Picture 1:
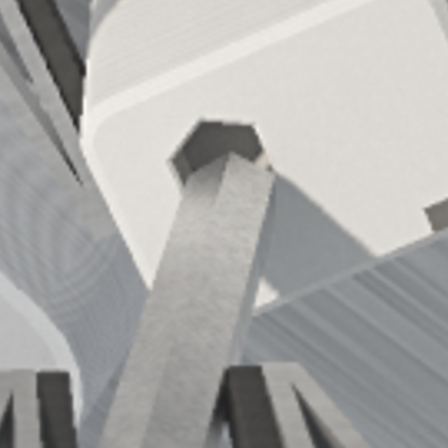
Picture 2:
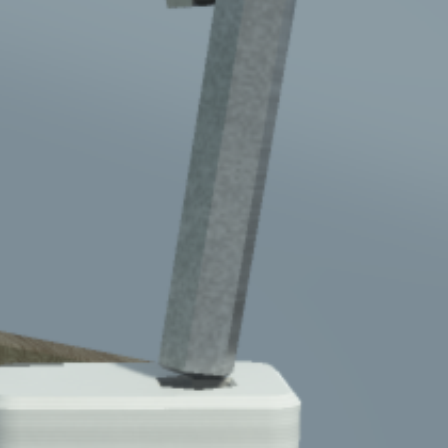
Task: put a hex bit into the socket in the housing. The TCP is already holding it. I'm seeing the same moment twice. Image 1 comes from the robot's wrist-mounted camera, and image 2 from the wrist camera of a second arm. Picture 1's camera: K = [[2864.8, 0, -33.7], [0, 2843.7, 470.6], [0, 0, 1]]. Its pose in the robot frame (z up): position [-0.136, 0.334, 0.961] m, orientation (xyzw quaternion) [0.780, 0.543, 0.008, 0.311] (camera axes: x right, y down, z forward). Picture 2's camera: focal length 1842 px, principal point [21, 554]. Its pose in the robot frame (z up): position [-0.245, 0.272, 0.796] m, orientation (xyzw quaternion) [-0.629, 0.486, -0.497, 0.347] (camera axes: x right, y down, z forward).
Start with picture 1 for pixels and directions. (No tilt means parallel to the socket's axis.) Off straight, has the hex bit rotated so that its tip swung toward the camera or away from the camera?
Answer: Toward the camera
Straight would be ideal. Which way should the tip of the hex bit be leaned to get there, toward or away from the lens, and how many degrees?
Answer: Away from the lens, 2.6°
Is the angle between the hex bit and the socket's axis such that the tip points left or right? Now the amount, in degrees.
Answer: Right, 7.6°
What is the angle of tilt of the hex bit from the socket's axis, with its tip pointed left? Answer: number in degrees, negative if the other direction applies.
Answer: -7.6
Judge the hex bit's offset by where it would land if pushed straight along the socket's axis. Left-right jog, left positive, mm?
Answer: 0.6 mm
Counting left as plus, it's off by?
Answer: -0.6 mm
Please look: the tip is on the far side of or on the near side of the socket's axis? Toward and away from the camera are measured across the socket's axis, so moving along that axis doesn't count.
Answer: Far side
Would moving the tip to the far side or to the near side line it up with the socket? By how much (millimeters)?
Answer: Near side, 2.1 mm
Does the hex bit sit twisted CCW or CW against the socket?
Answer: It sits twisted 22.0° CW.
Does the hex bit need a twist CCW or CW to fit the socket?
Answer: It needs a 22.0° twist CCW.
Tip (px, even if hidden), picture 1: [233, 195]
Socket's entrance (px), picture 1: [222, 167]
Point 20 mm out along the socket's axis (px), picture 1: [228, 256]
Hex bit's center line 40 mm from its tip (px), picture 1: [165, 428]
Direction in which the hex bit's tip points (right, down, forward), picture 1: [0.19, -0.45, 0.87]
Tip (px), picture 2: [195, 371]
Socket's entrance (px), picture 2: [195, 382]
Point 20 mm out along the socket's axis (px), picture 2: [200, 166]
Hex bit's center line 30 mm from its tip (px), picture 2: [247, 49]
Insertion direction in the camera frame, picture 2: [0.00, 0.96, 0.27]
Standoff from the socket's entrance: 0.6 mm
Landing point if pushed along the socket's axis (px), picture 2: [195, 378]
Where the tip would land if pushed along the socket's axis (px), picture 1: [233, 193]
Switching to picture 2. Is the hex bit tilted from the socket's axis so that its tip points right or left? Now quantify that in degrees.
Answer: Left, 8.0°
